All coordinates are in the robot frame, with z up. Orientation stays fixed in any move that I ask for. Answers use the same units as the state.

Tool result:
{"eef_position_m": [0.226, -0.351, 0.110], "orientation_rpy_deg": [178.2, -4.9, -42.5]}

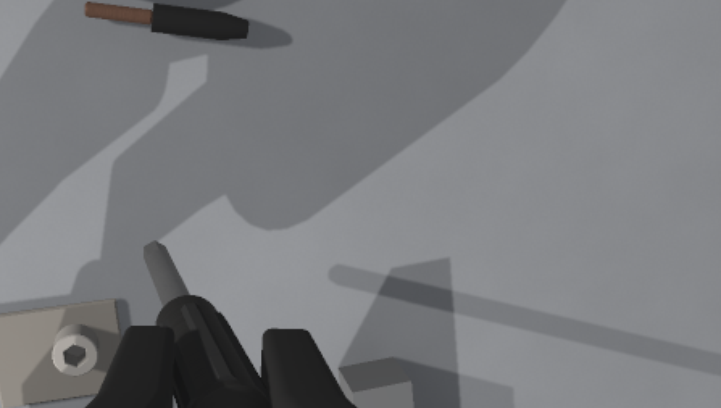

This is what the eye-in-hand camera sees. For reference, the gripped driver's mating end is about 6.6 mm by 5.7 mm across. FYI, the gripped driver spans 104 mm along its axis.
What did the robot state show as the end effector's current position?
[0.226, -0.351, 0.110]
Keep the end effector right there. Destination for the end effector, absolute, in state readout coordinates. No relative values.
[0.226, -0.351, 0.110]
